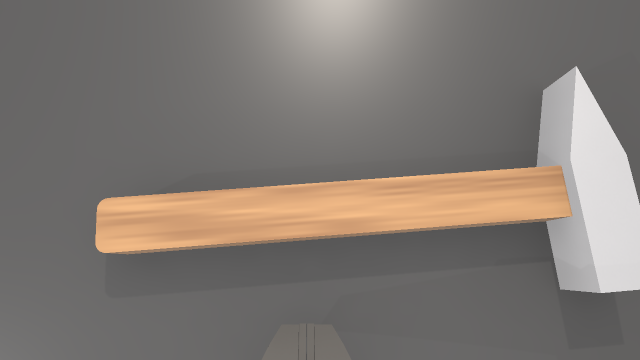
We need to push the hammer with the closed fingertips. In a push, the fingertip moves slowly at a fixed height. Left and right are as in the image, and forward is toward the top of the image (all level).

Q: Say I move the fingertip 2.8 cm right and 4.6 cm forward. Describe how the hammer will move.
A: It slides, and turns clockwise by about 10° (seen from above).
